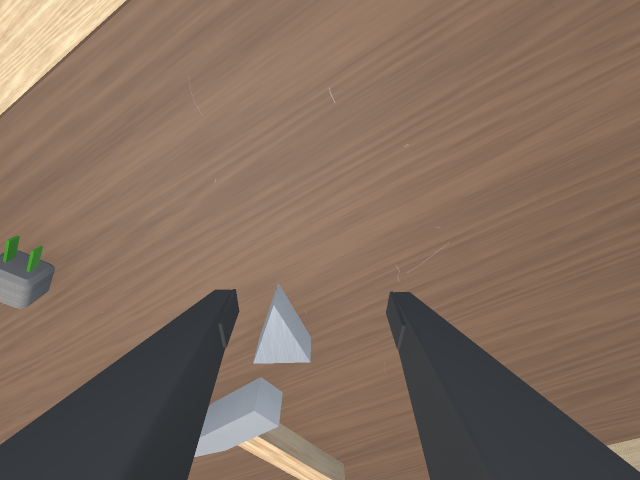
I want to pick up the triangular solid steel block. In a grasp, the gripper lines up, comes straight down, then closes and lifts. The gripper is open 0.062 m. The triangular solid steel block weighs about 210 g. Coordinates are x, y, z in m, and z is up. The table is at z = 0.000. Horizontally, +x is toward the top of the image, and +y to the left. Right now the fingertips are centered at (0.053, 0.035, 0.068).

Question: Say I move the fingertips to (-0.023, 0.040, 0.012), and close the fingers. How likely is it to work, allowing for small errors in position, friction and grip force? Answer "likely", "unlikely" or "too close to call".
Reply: unlikely
